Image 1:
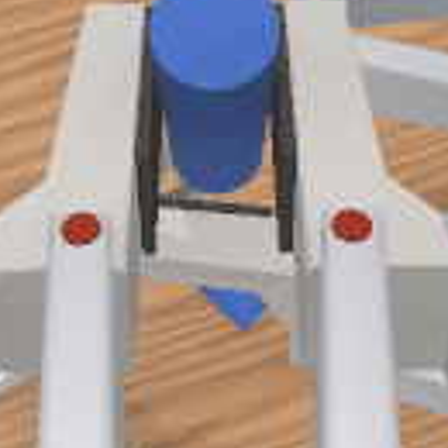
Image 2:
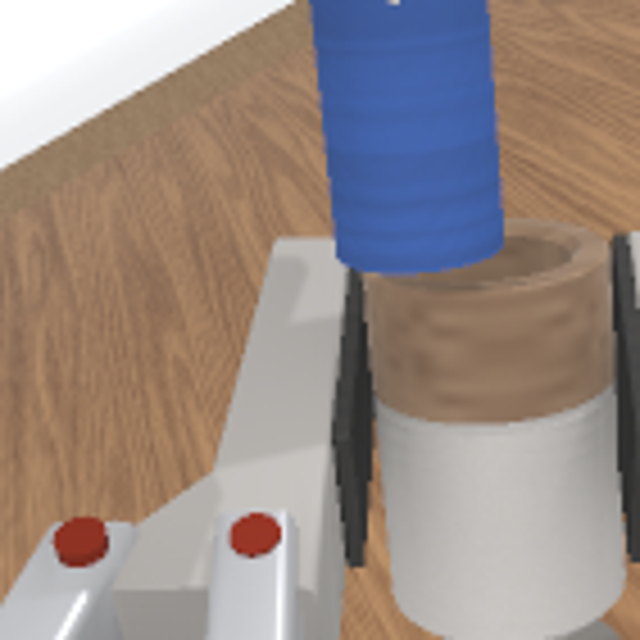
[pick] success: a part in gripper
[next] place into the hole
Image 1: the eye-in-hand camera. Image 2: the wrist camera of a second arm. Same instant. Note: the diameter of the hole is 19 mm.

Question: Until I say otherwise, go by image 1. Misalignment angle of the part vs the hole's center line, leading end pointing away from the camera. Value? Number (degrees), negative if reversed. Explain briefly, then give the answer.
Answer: If it were straight, the part would be seen about 14° from end-on
It's seen about 14° from end-on
Its rear end leans 14 - 14 = 0°
So: 0

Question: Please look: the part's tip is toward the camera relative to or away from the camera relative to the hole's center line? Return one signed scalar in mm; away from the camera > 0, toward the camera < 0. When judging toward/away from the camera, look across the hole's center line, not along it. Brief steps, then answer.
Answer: Image 1: leading end at (217, 148), hole at (143, 124)
Image 2: leading end at (420, 247), hole at (484, 251)
Let g be the gap along the axis, d the offset away from image 1's camera, and s the offset to the right in image 1
s ≈ 12.7 mm
In image 1 it looks -7.4 mm out along the axis: 0.28 g + 0.95 d - 0.11 s = -7.4
In image 2 it looks 0.8 mm out along the axis: 0.96 g + 0.04 d - 0.29 s = 0.8
Solving: g = 5.0 mm, d = -7.8 mm
So: -7.8

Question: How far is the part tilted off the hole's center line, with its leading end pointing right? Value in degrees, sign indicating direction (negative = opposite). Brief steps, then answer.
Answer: Leading end at (217, 148)
50 mm back along its center line: (214, 56)
If it were straight, that would be at (214, 56)
The difference has a component of 0.0 px left
At about 7.29 px/mm, that's 0.0 / 7.29 = 0.0 mm
Its rear end leans asin(0.0 / 50) = 0° that way
So: 0
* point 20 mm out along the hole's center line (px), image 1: (135, 91)
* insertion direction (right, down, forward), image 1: [0.01, 0.38, 0.93]
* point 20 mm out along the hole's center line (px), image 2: (471, 68)
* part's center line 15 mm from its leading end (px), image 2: (407, 97)
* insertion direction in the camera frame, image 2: [0.07, 0.95, 0.29]
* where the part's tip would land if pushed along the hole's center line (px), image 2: (424, 295)
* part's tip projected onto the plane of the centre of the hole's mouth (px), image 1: (217, 155)

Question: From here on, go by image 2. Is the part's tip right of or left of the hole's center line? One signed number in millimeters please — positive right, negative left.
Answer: -6.5

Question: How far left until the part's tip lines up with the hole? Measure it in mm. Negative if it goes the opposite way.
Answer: -6.5
